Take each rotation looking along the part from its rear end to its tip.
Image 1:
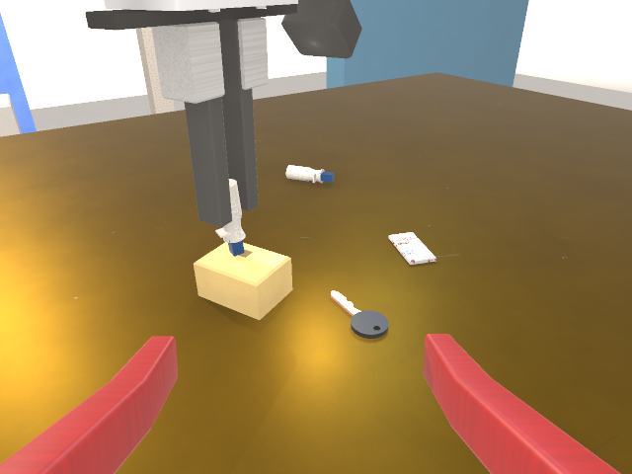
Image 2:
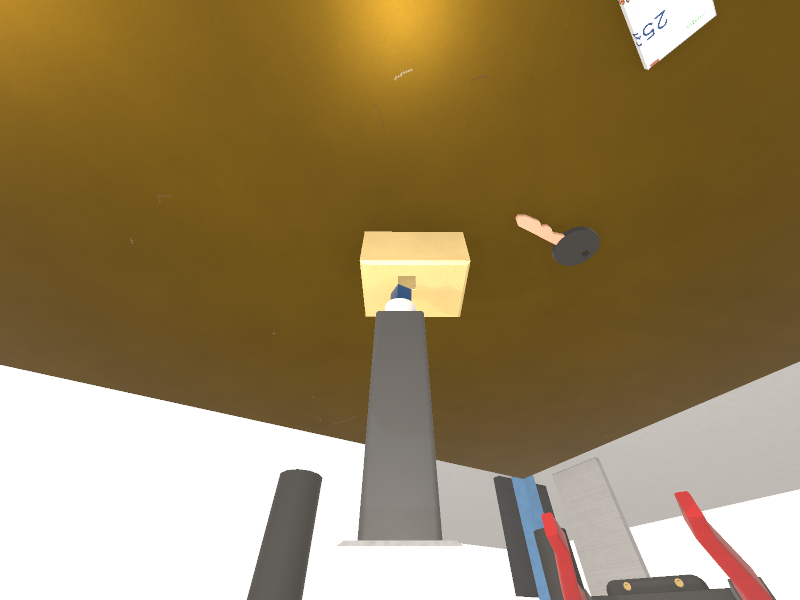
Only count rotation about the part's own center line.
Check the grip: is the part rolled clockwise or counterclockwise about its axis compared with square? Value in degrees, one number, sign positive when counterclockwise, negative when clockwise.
-28
